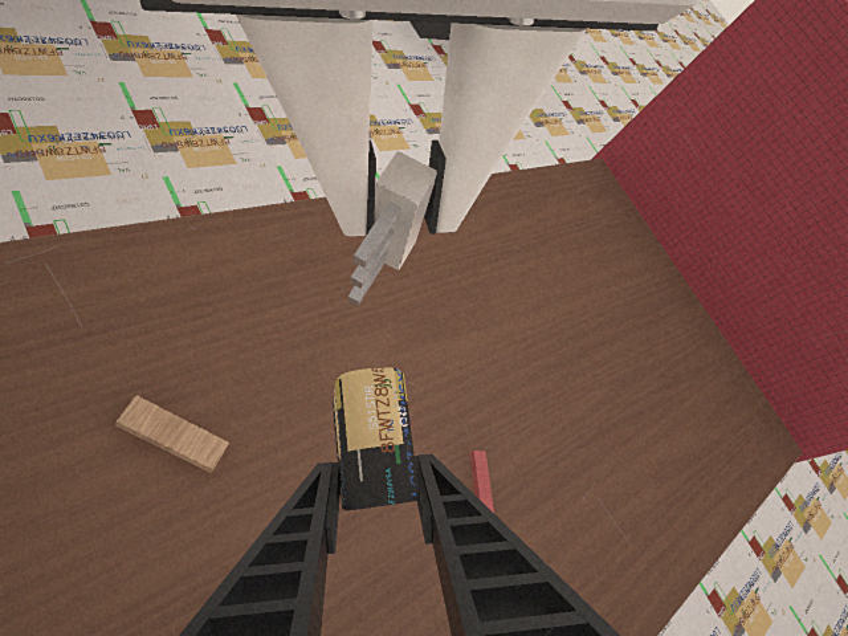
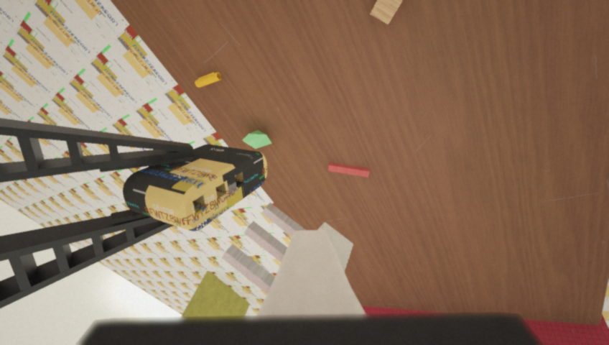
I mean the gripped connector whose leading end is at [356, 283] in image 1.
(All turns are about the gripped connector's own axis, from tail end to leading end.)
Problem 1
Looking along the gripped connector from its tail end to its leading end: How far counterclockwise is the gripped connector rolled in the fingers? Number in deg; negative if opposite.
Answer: +2
